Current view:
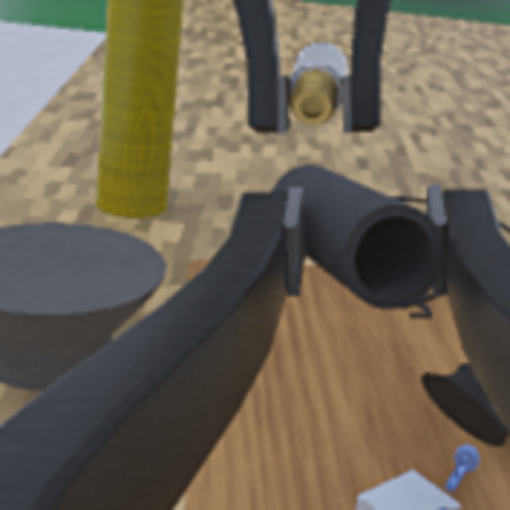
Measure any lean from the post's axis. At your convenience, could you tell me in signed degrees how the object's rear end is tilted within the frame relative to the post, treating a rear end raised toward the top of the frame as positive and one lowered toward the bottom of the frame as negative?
+8°
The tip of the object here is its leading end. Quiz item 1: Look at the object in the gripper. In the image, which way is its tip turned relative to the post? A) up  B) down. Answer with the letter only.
B
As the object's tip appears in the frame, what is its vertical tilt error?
Tip tilted down
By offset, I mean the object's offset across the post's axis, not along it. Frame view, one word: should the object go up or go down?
up
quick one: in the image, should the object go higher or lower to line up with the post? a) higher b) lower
a
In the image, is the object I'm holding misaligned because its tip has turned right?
No
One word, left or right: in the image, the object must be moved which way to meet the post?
left
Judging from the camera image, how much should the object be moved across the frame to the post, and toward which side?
2.4 mm toward the left
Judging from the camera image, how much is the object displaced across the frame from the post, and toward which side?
2.4 mm toward the right
